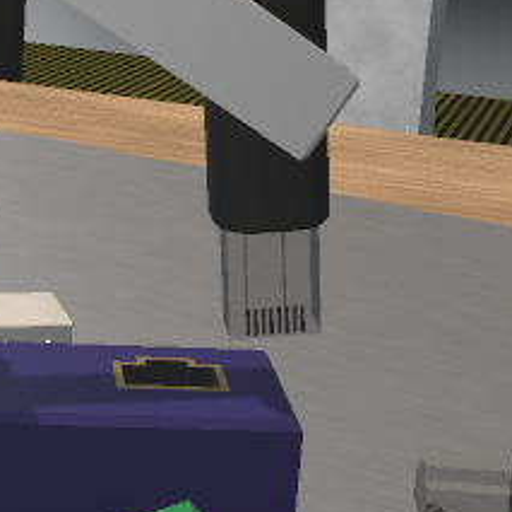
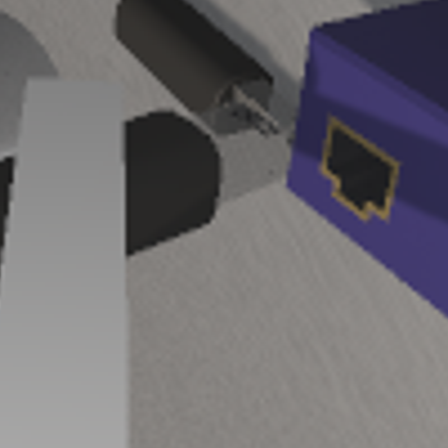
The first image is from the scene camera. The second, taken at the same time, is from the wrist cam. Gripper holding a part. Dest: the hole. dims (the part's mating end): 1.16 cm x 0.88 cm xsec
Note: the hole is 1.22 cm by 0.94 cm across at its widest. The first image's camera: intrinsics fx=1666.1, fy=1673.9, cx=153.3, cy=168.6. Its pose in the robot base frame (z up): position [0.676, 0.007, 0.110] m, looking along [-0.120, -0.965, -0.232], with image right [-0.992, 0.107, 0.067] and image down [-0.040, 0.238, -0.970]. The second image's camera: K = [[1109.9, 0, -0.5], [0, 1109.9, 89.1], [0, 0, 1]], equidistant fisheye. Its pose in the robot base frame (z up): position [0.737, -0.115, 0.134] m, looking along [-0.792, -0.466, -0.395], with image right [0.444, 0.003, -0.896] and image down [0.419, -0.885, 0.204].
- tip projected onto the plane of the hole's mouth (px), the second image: (300, 127)
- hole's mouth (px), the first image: (170, 376)
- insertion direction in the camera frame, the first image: [-0.07, 0.97, 0.23]
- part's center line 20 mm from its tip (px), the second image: (156, 177)
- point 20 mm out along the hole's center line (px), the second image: (244, 205)
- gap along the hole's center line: 7 mm
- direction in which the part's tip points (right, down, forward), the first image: [0.05, 0.96, 0.27]
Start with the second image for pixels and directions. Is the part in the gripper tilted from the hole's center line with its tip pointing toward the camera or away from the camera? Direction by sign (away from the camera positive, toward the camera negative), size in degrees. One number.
6.2
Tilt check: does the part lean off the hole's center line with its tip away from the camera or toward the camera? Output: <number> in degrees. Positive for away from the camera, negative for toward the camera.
6.2
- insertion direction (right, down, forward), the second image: [0.90, -0.20, 0.39]
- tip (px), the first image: (271, 328)
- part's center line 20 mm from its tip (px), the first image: (267, 177)
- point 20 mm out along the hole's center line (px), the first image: (181, 225)
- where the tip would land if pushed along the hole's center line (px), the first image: (267, 378)
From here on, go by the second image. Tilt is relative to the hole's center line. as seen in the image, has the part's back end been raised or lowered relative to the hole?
it's been lowered.
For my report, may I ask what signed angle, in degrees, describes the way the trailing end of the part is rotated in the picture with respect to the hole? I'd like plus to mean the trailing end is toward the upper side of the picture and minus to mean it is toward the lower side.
-3.1°
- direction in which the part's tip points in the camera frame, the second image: [0.84, -0.23, 0.50]
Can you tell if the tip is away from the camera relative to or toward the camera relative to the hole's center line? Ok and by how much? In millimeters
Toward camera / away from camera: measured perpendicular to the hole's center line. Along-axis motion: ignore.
10 mm away
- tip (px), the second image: (263, 138)
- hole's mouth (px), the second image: (358, 167)
